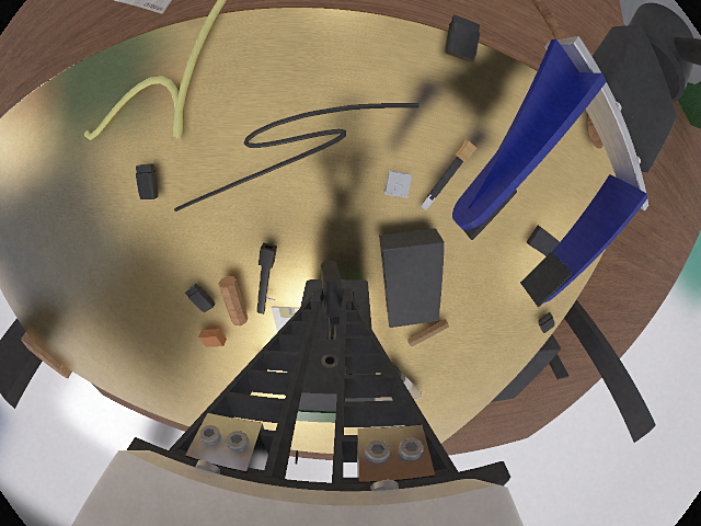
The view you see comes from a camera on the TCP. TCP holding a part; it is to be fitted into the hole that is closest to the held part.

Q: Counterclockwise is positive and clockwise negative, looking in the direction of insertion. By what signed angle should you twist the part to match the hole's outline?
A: -12.0°
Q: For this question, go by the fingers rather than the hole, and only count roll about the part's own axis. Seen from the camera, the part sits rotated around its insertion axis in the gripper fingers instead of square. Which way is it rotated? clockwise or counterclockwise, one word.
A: counterclockwise
